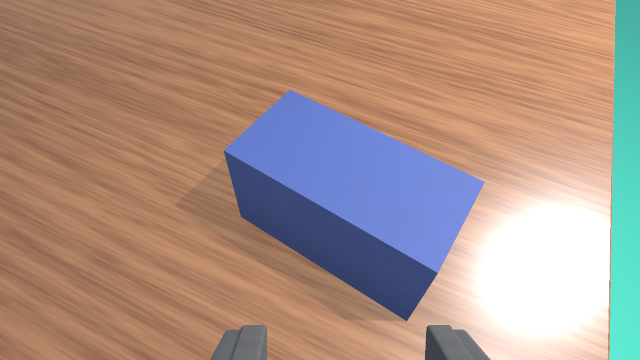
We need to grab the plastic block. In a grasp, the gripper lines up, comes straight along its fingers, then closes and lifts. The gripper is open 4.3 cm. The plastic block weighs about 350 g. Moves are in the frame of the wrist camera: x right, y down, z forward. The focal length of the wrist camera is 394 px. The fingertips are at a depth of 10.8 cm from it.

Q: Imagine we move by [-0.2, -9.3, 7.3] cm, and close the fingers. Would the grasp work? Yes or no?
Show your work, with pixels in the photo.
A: Open fingertips: [284, 82] and [377, 83]
Their height above the table: 9.1 cm
Way in: clear.
Between the pads: nothing. They close 3.2 cm to the side of it.
Answer: No
